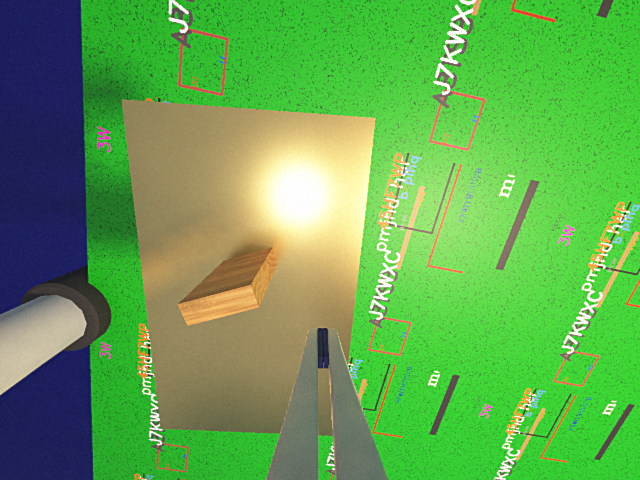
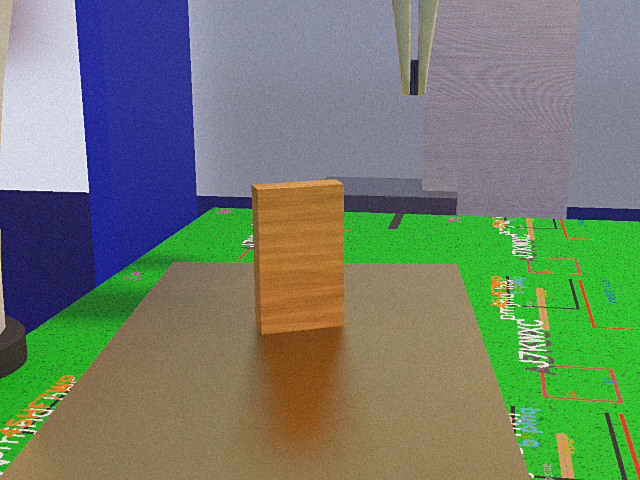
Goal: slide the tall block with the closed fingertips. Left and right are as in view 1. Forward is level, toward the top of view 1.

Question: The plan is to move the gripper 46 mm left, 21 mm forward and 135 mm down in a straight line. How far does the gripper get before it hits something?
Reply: All the way
